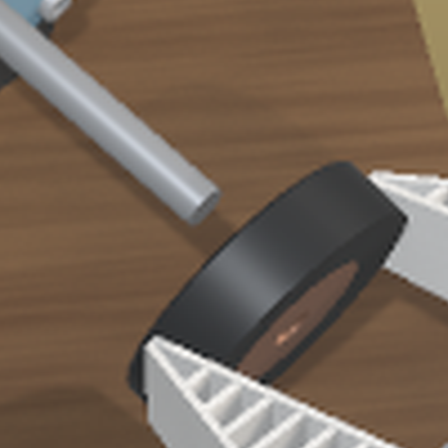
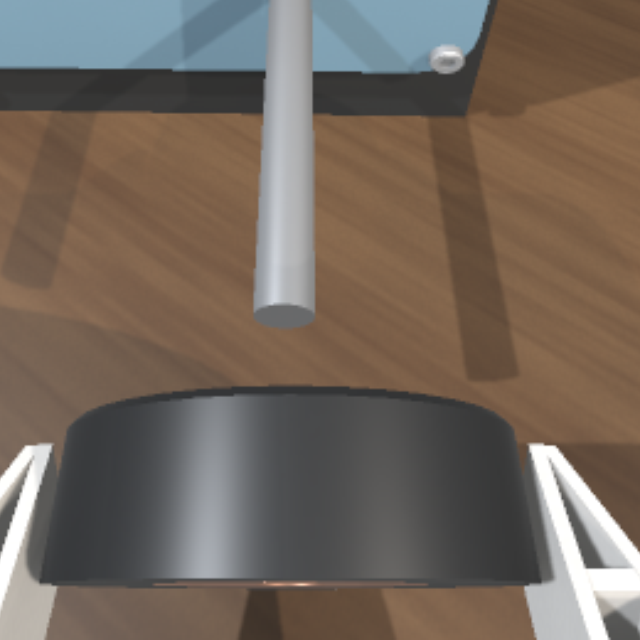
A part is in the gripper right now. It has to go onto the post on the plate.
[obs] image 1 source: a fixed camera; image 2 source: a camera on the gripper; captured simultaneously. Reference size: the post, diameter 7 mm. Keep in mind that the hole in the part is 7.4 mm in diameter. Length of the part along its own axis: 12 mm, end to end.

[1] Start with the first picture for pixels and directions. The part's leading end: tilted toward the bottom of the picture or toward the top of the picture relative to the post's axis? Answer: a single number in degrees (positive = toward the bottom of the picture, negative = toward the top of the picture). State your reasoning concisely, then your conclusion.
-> Leading end at (236, 274)
10 mm back along its center line: (281, 317)
If it were straight, that would be at (283, 315)
The difference has a component of 2.8 px toward the bottom of the picture
At about 6.61 px/mm, that's 2.8 / 6.61 = 0.4 mm
Its rear end leans asin(0.4 / 10) = 2° that way, so its leading end points toward the top of the picture
=> -2
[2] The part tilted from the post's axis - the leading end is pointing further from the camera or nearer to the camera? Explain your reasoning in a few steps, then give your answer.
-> If it were straight, the part would be seen about 74° from end-on
It's seen about 79° from end-on
Its rear end leans 79 - 74 = 5° further from the camera, so its leading end points nearer to the camera
=> Nearer
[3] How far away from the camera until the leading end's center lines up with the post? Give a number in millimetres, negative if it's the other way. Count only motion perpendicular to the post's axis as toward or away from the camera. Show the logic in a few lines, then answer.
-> The first picture: leading end at (236, 274), post at (205, 207)
The second picture: leading end at (290, 432), post at (284, 316)
Let g be the gap along the axis, d the offset away from the first picture's camera, and s the offset downward in the first picture
s ≈ 4.5 mm
In the first picture it looks 10.5 mm out along the axis: 0.96 g + 0.29 d = 10.5
In the second picture it looks 1.0 mm across the axis (right is positive): 0.62 d - 0.78 s = 1.0
Solving: g = 8.7 mm, d = 7.3 mm
=> -7.3
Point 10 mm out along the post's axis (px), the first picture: (252, 248)
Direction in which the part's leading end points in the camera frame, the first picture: [-0.65, -0.71, 0.25]
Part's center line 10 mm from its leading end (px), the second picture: (290, 553)
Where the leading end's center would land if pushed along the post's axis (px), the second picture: (291, 344)
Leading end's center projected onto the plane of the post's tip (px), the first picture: (195, 238)
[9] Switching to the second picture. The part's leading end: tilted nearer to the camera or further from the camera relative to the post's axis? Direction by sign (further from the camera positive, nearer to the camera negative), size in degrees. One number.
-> -5
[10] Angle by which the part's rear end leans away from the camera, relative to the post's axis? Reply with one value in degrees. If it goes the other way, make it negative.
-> 5
